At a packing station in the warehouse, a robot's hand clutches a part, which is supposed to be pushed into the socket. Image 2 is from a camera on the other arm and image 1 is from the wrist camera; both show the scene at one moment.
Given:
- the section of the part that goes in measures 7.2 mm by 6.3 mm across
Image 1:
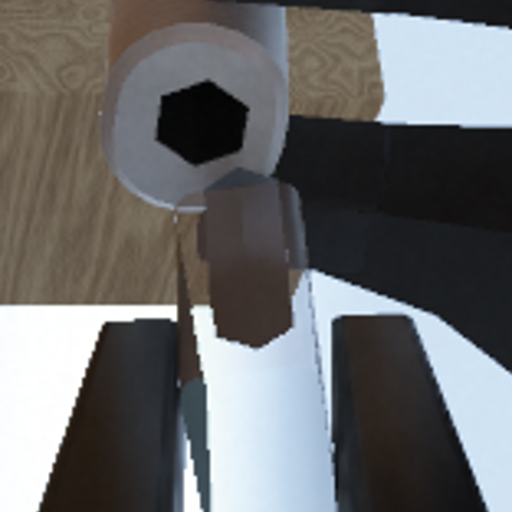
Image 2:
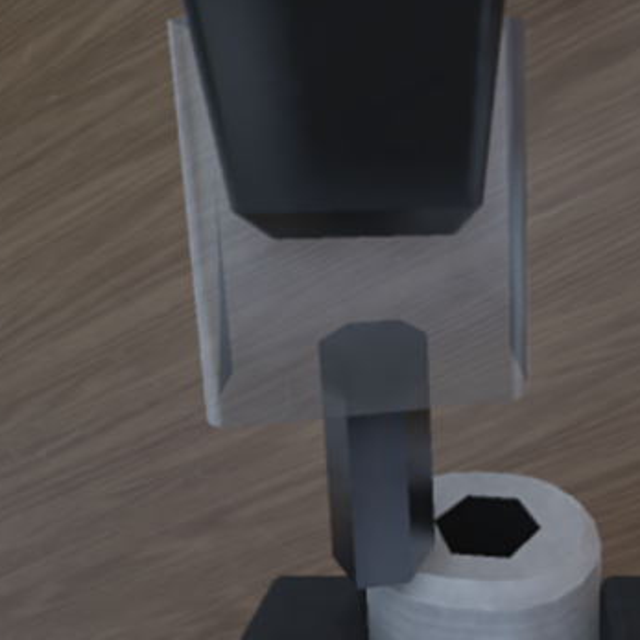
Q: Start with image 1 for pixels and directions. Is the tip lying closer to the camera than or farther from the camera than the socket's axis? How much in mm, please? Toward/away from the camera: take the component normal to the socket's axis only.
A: 7 mm farther
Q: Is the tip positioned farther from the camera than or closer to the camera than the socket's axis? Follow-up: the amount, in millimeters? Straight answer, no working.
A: 7 mm farther
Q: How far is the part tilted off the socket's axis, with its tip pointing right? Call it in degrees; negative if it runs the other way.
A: -2
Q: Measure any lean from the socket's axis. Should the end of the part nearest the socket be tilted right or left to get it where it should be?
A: right
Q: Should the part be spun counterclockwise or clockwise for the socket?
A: Clockwise
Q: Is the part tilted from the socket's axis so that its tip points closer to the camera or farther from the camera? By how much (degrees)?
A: 0°
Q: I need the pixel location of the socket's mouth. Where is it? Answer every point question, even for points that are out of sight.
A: [201, 123]
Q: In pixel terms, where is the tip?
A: [243, 200]
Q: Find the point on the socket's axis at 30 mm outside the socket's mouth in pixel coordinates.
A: [197, 338]
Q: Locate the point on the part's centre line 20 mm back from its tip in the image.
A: [254, 341]
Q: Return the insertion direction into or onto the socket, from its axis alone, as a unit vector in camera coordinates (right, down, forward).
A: [-0.01, -0.61, 0.79]
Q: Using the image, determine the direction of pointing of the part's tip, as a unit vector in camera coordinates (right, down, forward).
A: [-0.04, -0.61, 0.79]
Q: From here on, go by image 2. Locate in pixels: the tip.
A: [384, 554]
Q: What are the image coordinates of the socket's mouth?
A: [486, 524]
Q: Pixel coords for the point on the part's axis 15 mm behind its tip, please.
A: [374, 356]
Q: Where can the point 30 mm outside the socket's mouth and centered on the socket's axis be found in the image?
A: [479, 134]
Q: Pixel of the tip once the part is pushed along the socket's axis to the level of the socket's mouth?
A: [385, 558]
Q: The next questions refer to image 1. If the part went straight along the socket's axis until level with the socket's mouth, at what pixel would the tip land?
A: [243, 198]
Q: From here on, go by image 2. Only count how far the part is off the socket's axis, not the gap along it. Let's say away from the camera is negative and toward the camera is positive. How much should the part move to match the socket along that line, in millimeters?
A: -3 mm
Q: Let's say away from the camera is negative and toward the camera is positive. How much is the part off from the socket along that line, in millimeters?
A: +3 mm
